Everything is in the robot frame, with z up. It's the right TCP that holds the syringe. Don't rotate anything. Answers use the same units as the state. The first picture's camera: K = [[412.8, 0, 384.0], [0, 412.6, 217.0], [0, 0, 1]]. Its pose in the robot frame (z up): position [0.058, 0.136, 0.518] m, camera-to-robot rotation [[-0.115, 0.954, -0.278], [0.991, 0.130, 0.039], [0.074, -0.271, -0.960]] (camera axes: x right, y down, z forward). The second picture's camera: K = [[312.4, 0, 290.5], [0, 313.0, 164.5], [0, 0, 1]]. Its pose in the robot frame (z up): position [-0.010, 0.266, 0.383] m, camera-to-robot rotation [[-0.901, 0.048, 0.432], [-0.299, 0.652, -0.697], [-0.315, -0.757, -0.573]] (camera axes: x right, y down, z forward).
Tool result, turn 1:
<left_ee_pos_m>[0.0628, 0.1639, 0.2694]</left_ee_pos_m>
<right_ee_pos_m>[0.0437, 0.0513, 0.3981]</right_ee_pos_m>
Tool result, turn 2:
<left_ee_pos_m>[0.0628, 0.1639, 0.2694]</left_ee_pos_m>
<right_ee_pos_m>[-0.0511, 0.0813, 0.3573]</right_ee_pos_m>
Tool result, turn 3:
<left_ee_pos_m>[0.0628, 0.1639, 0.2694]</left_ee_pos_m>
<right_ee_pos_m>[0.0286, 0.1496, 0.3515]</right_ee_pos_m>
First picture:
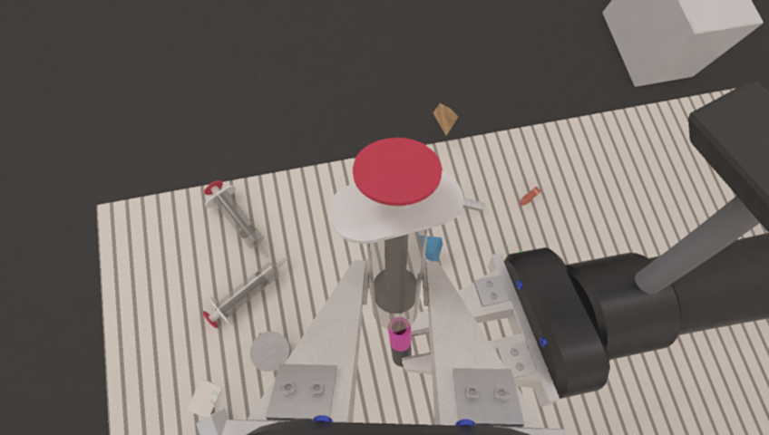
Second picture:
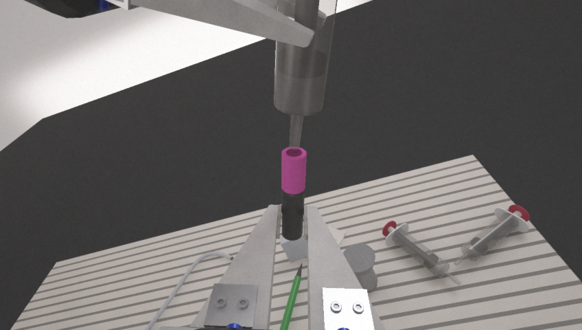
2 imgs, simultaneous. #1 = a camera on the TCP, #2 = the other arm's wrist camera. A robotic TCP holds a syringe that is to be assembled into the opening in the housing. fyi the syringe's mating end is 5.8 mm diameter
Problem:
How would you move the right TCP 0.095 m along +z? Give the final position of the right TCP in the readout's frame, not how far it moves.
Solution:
[0.0286, 0.1496, 0.4465]
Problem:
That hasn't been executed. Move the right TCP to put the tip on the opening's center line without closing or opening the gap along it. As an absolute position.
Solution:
[0.0279, 0.1516, 0.3516]
